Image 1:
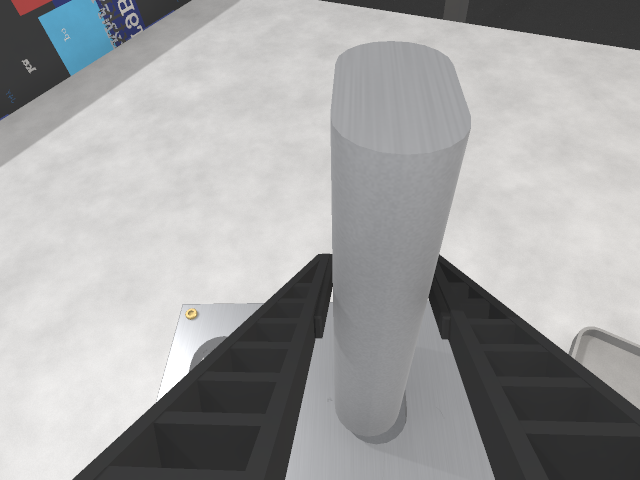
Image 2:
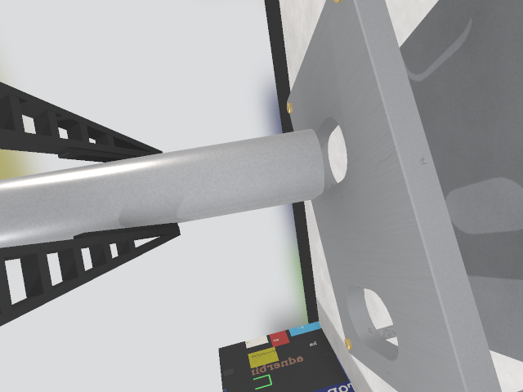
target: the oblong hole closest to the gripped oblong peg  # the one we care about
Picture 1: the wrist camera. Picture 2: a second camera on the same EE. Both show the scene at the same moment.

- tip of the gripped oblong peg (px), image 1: [366, 378]
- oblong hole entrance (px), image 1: [373, 385]
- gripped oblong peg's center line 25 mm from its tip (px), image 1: [370, 341]
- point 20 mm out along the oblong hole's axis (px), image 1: [375, 362]
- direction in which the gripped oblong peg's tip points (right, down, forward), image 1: [0.01, 0.69, 0.72]
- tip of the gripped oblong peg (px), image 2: [311, 167]
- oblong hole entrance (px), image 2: [326, 156]
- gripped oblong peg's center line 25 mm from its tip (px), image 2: [244, 178]
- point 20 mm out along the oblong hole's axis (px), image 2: [274, 167]
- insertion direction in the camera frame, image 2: [0.97, -0.21, 0.15]
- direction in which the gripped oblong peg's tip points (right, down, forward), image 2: [0.98, -0.17, 0.06]
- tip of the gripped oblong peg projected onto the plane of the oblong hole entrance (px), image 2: [327, 163]
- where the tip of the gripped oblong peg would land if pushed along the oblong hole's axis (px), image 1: [366, 384]

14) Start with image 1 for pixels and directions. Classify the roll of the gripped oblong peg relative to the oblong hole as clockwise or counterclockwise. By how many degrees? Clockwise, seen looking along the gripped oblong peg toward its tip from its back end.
1.6° clockwise

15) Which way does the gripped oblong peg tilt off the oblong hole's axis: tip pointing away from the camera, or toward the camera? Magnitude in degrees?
4.9° toward

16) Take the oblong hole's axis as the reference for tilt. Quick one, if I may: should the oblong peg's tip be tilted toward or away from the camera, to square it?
Away

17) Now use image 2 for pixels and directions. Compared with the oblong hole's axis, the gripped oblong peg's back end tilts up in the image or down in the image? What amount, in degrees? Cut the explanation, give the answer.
1.6° up

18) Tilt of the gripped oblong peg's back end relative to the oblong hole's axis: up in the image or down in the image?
up
